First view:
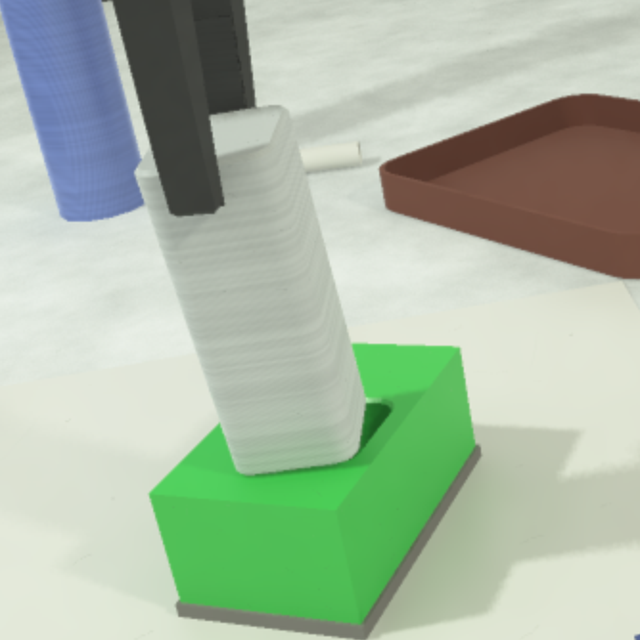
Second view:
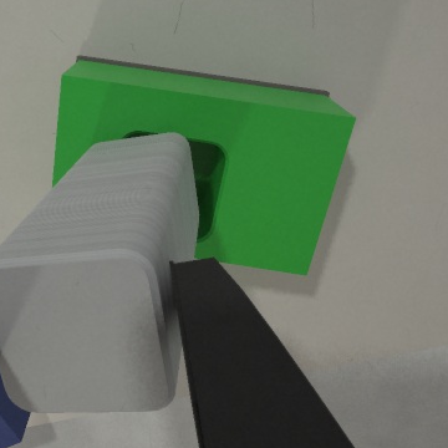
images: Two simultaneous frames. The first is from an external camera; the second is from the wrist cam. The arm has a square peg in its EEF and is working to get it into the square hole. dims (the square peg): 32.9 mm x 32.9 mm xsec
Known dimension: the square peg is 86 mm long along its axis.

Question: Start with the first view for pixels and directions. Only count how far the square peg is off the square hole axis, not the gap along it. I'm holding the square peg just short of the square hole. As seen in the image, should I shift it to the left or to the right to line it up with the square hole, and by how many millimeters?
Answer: To the right, 4.3 mm

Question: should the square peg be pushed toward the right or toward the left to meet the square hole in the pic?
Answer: toward the right

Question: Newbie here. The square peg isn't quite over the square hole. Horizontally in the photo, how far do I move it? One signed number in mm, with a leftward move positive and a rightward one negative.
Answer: -4.3 mm

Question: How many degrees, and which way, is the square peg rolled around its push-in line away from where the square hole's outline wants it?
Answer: 18° counterclockwise.

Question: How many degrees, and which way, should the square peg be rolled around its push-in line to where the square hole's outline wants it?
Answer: 18° clockwise.

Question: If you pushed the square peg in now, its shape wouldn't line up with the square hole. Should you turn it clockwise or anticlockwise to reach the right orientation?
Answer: Turn it clockwise.

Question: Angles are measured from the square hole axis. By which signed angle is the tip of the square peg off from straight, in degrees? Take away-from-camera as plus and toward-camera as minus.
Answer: +5°

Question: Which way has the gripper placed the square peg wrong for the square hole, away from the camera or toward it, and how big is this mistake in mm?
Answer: Toward the camera, 6.3 mm.

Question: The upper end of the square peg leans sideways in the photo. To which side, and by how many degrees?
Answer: Left, 3°

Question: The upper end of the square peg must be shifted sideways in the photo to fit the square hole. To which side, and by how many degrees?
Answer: Right, 3°

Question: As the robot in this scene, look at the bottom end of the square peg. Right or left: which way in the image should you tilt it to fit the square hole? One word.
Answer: left
